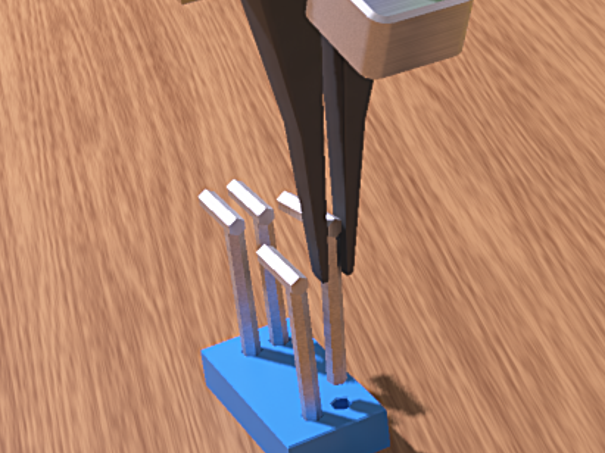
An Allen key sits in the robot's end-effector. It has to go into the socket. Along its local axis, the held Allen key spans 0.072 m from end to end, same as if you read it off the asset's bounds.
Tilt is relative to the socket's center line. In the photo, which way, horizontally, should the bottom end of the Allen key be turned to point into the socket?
Right

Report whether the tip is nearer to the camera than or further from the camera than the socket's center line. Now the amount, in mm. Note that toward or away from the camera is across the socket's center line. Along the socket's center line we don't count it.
further, 2 mm

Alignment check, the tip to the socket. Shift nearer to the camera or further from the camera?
nearer

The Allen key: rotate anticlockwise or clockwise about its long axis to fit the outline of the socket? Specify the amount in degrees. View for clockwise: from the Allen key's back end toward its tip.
Unclear from this view: somewhere between 23 deg clockwise and 6 deg anticlockwise. A closer look or another angle would help.
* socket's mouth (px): [341, 403]
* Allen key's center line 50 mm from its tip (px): [330, 267]
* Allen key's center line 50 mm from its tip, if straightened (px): [323, 267]
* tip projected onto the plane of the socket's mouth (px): [339, 400]
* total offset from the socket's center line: 2 mm
